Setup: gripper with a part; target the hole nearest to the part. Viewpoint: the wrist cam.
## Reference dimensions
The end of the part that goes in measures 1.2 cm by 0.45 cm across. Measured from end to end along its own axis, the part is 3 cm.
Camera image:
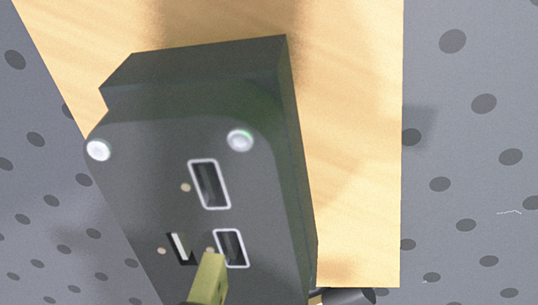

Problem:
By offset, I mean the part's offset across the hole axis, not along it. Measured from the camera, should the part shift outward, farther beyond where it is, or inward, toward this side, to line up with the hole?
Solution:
Outward
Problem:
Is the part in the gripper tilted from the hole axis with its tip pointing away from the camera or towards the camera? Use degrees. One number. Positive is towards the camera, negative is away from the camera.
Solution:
2
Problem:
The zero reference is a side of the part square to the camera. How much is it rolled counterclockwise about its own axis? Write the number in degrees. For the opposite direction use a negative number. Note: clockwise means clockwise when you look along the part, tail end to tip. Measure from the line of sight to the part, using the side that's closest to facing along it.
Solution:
14
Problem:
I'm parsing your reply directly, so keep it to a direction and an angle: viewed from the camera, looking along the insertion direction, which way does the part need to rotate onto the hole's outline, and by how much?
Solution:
counterclockwise 11°
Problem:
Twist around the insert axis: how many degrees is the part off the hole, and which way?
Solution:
11°, clockwise
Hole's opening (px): [231, 248]
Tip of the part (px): [216, 269]
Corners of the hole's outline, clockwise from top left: [215, 230], [236, 230], [247, 265], [227, 265]
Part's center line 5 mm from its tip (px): [210, 289]
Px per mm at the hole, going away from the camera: 2.7
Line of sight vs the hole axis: 52 degrees
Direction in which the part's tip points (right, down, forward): [0.16, -0.62, 0.76]
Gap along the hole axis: 8.6 mm
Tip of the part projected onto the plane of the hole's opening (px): [225, 239]
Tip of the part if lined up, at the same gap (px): [224, 279]
